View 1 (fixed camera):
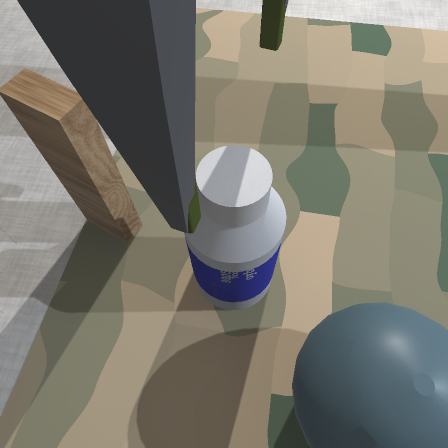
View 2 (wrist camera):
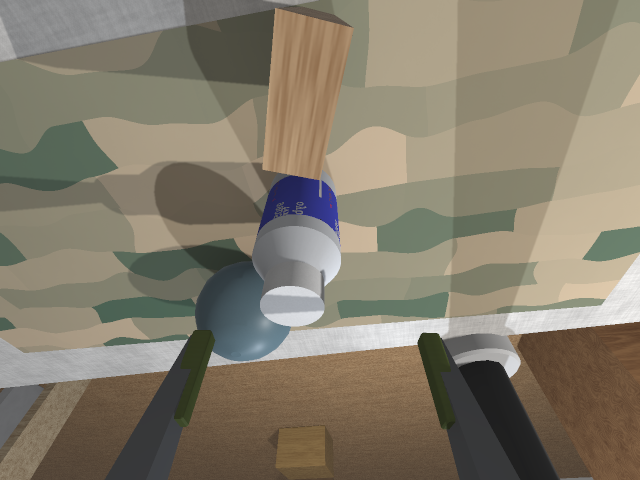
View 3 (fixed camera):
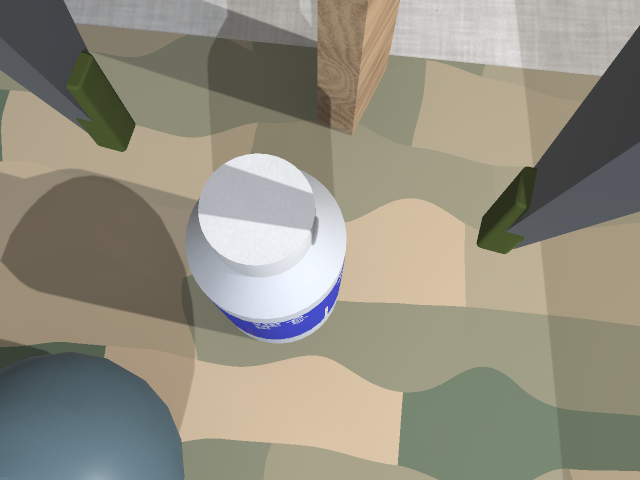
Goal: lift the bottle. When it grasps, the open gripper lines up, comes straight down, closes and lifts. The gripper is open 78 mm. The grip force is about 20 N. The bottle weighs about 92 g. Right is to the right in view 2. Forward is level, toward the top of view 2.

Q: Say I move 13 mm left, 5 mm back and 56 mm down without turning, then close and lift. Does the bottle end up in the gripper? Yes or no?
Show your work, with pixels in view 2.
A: Open fingertips: (221, 248) and (365, 250)
Their height above the table: 56 mm
Way in: clear.
The fingers overlap it by 39 mm from their tips.
Width at the pads: 44 mm
Once gripped, the pads press on it head-on.
Weight: about 92 g
Center of mass: (299, 231), 1 mm horizontally from the middle of where it's gripped
The pads can hold that.
Answer: Yes
